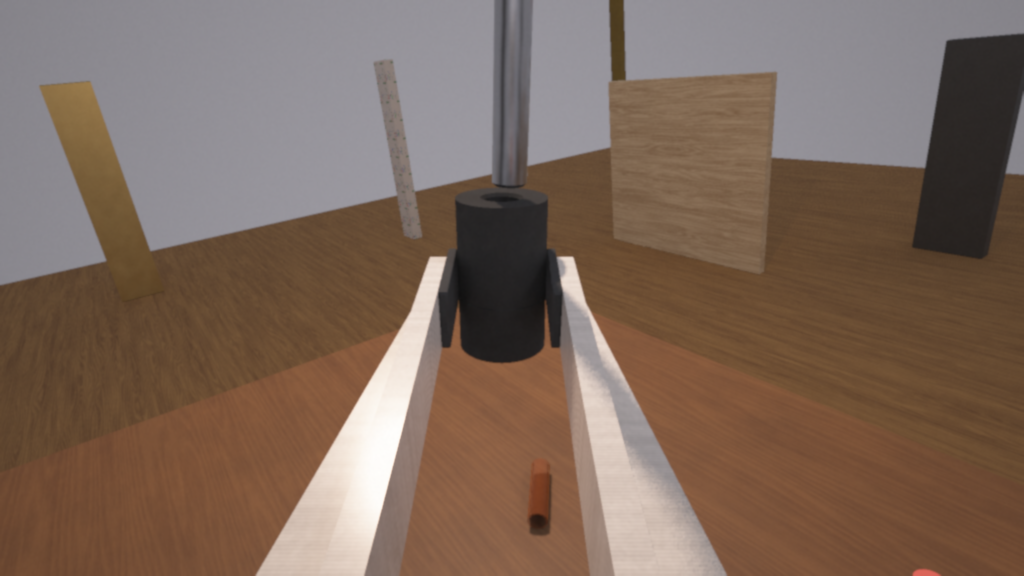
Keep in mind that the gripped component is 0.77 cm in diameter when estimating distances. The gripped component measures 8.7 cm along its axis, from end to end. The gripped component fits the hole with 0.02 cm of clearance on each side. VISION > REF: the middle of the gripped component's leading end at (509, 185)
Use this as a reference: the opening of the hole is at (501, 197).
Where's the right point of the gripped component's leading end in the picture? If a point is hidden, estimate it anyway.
(523, 185)

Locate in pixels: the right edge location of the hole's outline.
(519, 197)

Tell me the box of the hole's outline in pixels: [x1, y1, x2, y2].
[483, 193, 519, 201]

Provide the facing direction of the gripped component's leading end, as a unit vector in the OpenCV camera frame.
[-0.02, 0.93, 0.36]

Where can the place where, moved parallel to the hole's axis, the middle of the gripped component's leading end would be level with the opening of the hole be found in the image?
(509, 198)

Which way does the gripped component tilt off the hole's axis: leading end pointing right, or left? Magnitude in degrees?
1° left

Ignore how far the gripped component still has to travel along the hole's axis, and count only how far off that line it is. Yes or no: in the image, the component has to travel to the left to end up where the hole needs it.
Yes

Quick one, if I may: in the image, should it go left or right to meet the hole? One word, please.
left
